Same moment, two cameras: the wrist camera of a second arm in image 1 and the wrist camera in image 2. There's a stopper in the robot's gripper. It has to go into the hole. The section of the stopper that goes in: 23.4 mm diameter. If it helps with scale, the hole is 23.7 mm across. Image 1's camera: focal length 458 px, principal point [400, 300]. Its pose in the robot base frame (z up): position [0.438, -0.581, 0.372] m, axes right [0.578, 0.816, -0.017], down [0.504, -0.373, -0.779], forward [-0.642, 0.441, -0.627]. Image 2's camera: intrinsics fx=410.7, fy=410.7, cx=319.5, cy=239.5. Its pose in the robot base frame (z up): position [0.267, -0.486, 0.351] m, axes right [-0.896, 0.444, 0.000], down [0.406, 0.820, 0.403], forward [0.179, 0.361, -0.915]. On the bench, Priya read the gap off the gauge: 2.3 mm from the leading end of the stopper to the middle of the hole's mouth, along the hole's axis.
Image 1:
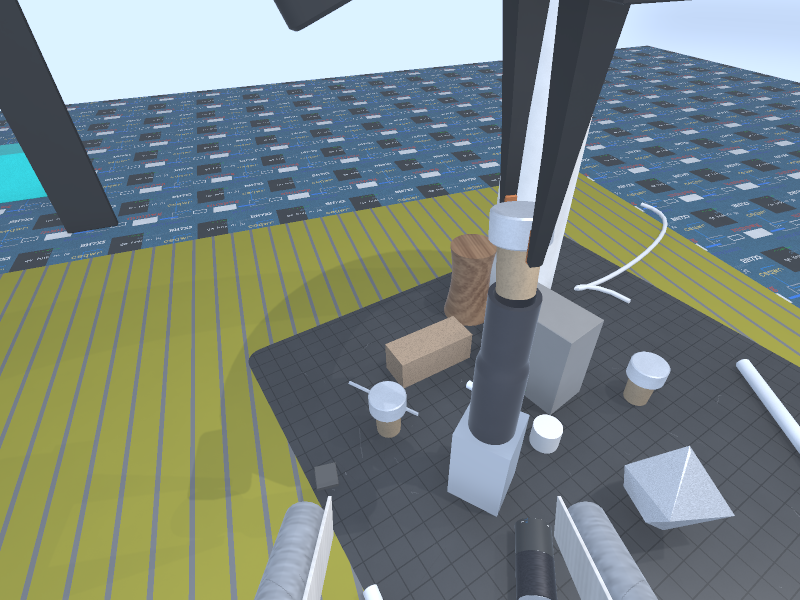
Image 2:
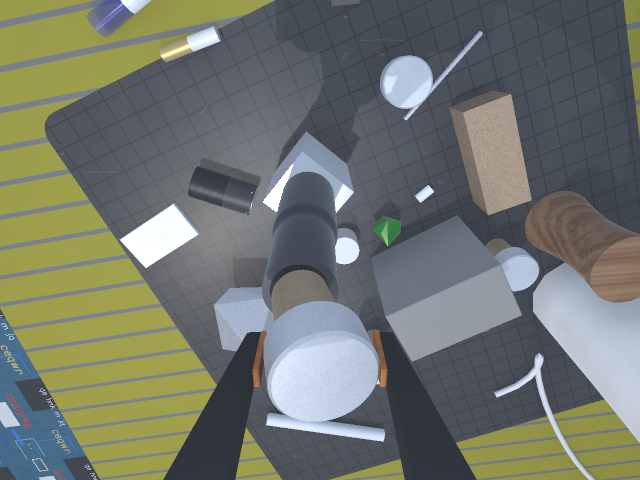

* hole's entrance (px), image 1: [515, 294]
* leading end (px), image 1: [515, 291]
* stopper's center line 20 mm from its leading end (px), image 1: [518, 257]
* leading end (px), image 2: [299, 294]
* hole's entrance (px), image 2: [300, 291]
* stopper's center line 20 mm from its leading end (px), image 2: [309, 325]
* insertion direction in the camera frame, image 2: [0.00, -0.40, 0.92]
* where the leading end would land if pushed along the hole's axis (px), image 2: [300, 291]
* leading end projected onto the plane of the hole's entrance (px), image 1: [515, 294]
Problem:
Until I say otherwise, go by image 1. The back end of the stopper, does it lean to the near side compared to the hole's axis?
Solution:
no
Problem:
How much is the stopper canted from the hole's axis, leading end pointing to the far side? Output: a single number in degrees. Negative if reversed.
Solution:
-11
